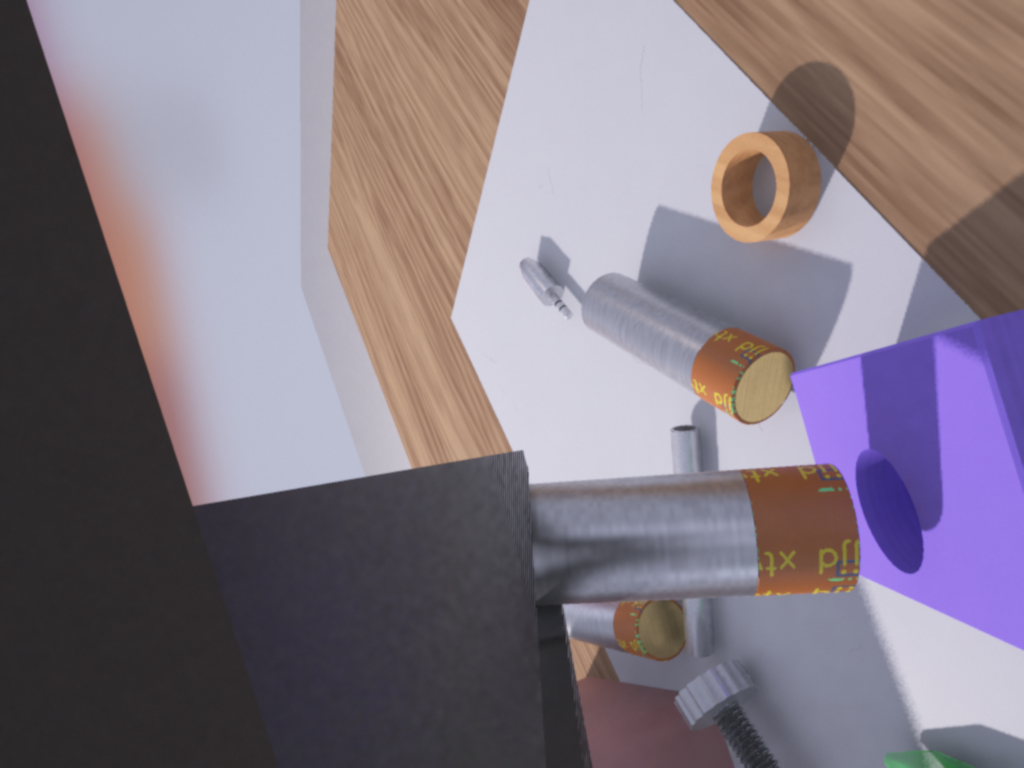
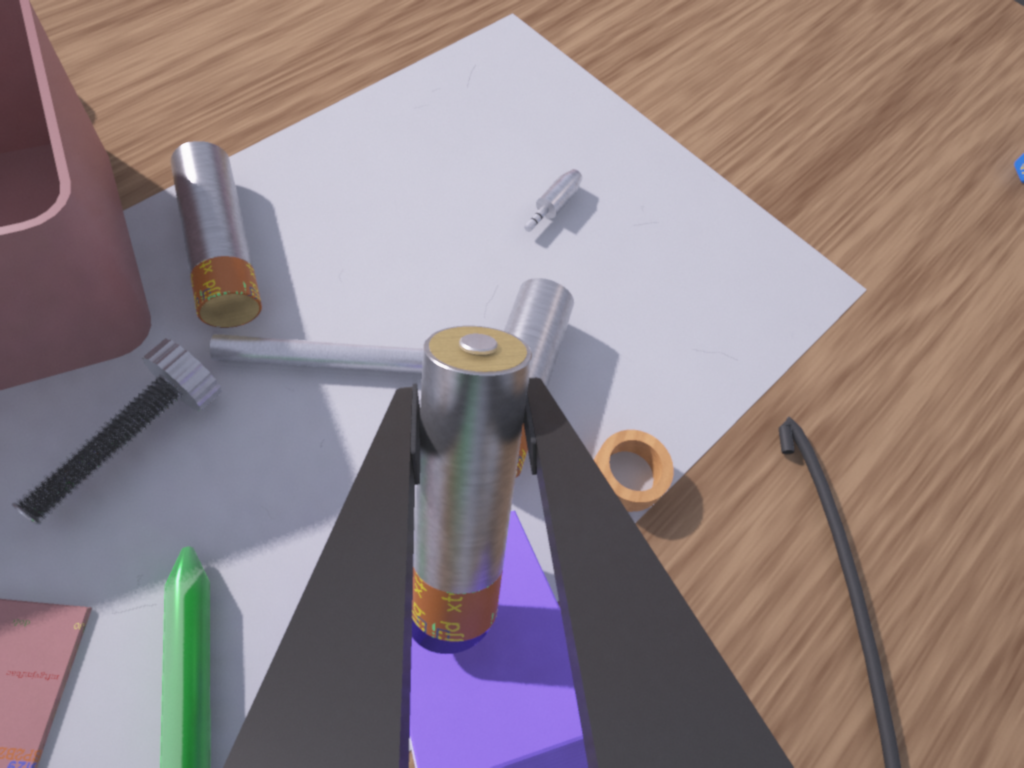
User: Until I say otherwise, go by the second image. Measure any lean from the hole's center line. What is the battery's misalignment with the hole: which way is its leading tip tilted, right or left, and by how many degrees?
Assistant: Left, 9 degrees

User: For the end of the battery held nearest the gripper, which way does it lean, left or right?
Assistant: right

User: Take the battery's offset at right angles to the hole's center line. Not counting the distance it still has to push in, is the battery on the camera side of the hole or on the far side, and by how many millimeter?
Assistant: On the camera side, 5.4 mm.

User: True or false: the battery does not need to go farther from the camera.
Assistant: False

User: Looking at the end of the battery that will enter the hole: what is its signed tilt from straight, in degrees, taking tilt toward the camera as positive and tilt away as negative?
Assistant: 6°

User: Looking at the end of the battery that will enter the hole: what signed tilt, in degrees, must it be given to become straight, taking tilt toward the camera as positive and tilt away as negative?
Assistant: -6°

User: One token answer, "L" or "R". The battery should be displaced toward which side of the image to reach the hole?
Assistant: L
